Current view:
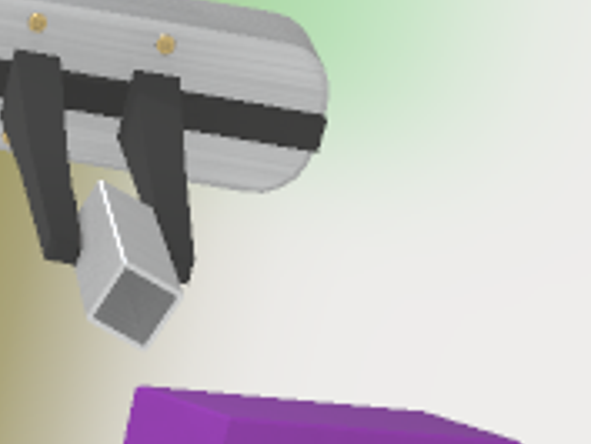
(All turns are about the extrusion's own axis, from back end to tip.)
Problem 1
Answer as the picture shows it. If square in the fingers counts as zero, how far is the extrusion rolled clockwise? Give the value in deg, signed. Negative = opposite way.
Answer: 20
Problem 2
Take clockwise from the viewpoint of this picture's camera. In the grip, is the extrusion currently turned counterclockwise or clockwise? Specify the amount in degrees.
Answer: 20° clockwise
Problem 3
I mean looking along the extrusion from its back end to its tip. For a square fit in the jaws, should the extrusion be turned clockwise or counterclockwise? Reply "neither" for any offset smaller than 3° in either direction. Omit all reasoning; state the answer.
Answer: Clockwise
